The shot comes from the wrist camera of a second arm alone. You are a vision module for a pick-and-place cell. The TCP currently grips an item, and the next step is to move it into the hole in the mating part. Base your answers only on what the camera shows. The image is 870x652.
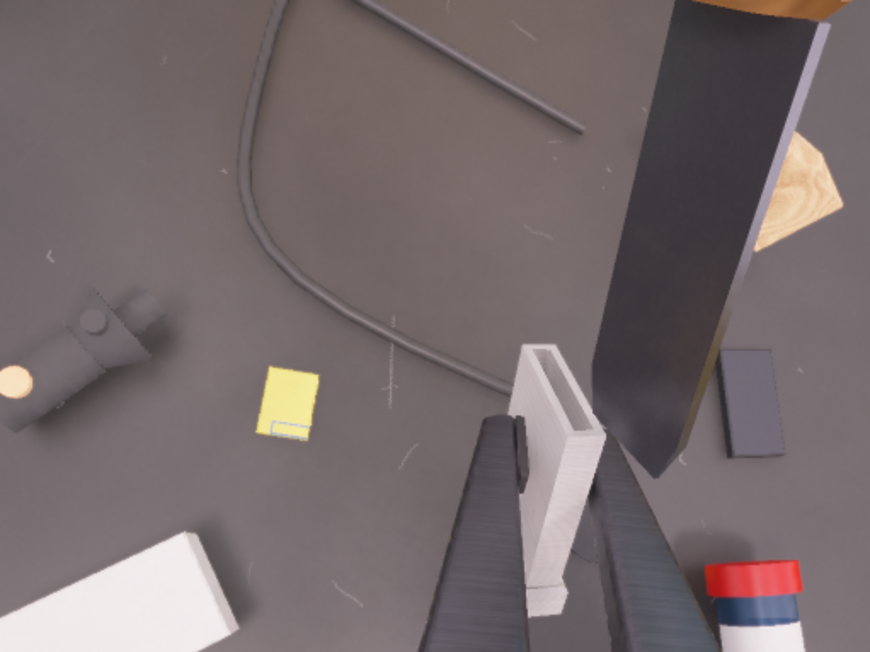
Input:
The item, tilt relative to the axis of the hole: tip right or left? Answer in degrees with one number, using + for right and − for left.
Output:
+2

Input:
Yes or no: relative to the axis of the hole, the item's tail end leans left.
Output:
yes

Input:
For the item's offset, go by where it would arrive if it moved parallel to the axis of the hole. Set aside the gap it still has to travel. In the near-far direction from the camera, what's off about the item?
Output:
It's too near the camera.

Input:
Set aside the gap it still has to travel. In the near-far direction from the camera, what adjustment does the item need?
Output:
Move it farther from the camera.

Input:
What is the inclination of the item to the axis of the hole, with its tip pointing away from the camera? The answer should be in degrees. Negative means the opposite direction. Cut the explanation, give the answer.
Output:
-1

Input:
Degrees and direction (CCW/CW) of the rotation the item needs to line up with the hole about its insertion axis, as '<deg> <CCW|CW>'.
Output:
11 CW

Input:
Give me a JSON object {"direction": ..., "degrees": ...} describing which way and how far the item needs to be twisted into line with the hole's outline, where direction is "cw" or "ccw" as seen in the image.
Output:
{"direction": "cw", "degrees": 11}

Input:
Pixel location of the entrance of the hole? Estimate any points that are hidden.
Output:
(561, 386)

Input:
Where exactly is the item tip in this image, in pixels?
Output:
(623, 443)

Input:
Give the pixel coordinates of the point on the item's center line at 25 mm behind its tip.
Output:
(662, 303)

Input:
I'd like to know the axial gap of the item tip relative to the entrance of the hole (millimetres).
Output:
2.2

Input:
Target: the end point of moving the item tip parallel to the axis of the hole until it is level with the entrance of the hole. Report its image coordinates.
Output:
(620, 454)
